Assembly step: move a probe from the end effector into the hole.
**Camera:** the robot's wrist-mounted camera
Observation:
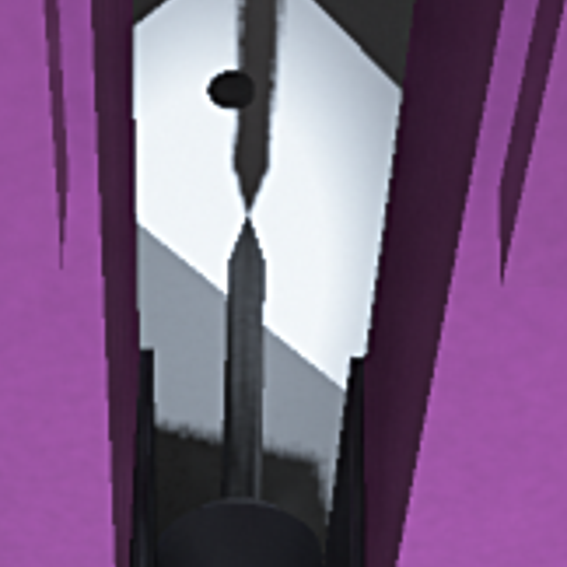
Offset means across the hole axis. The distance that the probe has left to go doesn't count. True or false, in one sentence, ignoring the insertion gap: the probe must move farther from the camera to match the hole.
False, it must not move farther from the camera.
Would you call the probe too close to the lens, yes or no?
No
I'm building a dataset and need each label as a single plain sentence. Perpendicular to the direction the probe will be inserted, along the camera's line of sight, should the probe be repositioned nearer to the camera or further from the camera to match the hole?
It should be repositioned nearer to the camera.
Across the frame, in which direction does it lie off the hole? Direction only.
right
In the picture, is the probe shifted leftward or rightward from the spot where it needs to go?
It's shifted rightward.
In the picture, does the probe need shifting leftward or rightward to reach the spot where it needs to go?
It needs shifting leftward.
